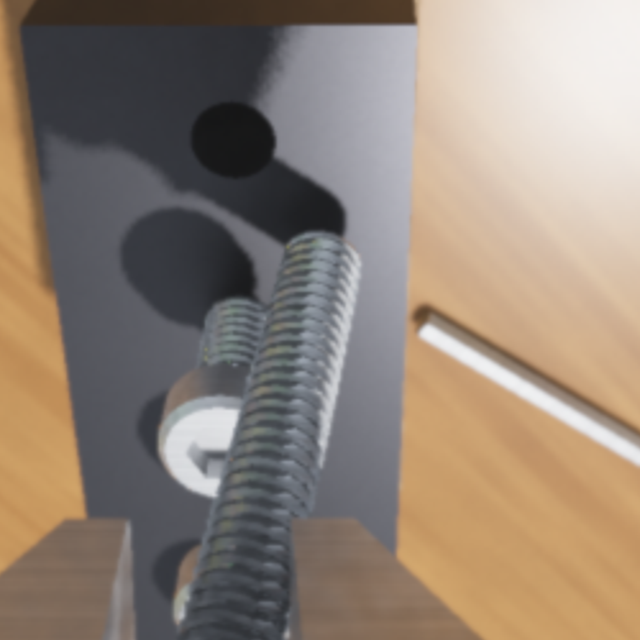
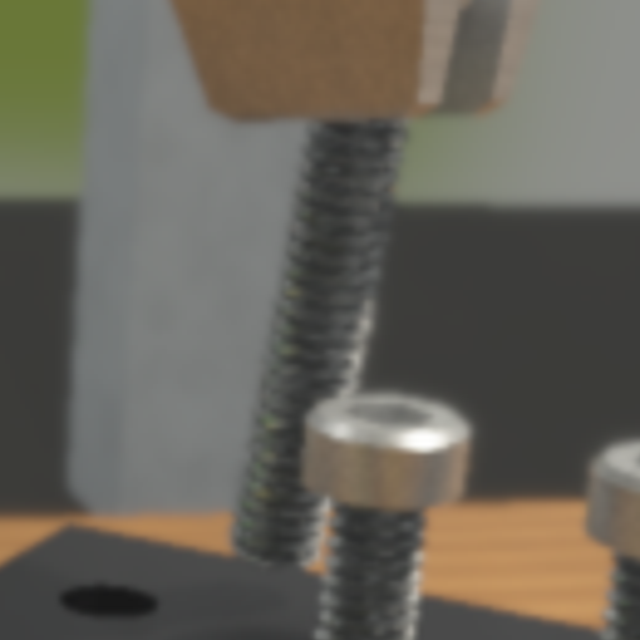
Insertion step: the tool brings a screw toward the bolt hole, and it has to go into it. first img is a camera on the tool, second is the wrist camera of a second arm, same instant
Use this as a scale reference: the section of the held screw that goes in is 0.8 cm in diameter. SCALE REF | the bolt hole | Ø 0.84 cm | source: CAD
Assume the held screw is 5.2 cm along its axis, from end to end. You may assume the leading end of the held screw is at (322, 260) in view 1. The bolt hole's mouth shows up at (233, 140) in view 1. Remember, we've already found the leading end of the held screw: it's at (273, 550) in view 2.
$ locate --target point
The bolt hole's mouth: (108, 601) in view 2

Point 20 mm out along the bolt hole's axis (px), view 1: (211, 252)
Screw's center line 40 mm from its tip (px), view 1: (236, 618)
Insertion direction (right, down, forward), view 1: [0.08, -0.51, 0.86]
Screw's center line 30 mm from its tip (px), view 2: (341, 206)
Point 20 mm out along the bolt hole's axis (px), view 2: (122, 362)
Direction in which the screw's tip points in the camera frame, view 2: [-0.16, 0.80, 0.58]
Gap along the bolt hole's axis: 4.1 mm
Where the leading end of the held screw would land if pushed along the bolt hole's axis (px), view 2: (268, 596)
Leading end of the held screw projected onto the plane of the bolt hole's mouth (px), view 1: (323, 237)

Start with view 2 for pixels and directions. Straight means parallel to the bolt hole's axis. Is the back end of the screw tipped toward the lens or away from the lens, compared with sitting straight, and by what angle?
Toward the lens, 10°

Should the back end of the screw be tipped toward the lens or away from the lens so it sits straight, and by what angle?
Away from the lens, 10°

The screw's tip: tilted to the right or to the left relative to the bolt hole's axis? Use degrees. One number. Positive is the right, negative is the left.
-5

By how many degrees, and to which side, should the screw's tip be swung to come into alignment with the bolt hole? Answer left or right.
5 degrees, right

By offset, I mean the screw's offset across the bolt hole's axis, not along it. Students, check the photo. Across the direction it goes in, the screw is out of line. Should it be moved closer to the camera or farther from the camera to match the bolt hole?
Closer

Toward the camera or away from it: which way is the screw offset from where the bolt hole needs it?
Away

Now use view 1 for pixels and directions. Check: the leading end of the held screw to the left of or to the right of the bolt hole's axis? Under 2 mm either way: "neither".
Right

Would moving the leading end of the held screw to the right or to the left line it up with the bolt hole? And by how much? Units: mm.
Left, 10.0 mm

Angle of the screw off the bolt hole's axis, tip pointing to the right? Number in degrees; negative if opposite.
6

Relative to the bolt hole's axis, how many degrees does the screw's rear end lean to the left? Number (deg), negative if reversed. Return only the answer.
6
